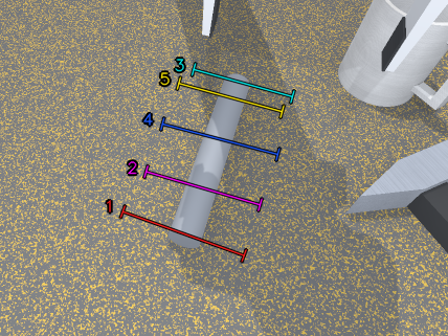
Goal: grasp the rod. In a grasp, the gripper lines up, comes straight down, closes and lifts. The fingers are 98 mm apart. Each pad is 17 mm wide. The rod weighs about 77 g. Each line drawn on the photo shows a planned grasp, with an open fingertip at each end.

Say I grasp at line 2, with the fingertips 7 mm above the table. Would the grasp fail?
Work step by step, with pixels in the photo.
Open fingertips: (146, 171) and (260, 204)
Way in: clear.
The fingers overlap it by 18 mm from their tips.
Width at the pads: 24 mm
Once gripped, the pads press on it head-on.
Weight: about 77 g
Center of mass: (213, 152), 35 mm horizontally from the middle of where it's gripped
The pads can hold that.
Answer: No
